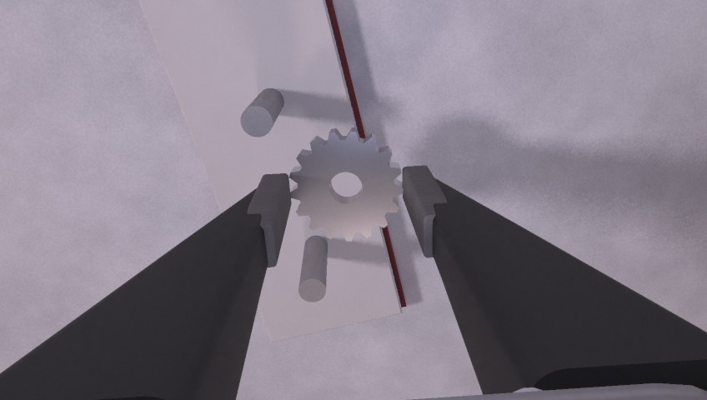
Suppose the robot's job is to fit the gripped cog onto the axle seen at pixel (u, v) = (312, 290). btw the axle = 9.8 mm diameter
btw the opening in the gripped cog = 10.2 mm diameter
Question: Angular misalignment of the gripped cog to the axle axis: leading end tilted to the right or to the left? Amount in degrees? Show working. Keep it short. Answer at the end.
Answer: Leading end at (347, 181)
10 mm back along its center line: (345, 190)
If it were straight, that would be at (347, 193)
The difference has a component of 2.6 px to the left
At about 3.32 px/mm, that's 2.6 / 3.32 = 0.8 mm
Its back end leans asin(0.8 / 10) = 5° that way, so its leading end points to the right
Answer: 5° right
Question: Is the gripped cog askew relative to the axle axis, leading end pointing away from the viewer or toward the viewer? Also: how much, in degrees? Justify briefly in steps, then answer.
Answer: Leading end at (347, 181)
10 mm back along its center line: (345, 190)
If it were straight, that would be at (347, 193)
The difference has a component of 2.4 px toward the viewer
At about 3.09 px/mm, that's 2.4 / 3.09 = 0.8 mm
Its back end leans asin(0.8 / 10) = 5° that way, so its leading end points away from the viewer
Answer: 5° away
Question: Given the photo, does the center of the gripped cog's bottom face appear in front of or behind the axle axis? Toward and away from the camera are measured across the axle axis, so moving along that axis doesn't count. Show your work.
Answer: Leading end at (347, 181), axle at (312, 290)
Gap along the axis ≈ 2.1 mm
Pushed straight on, it lands at (347, 179)
Its miss has a component of 111.9 px toward the viewer
Scale that way ≈ 2.62 px/mm
Offset = 111.9 / 2.62 = 42.7 mm
Answer: In front
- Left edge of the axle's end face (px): (298, 290)
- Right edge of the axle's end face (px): (326, 291)
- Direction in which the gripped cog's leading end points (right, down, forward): [0.03, -0.30, 0.95]
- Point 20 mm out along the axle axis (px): (309, 325)
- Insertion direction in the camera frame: [-0.04, -0.37, 0.93]
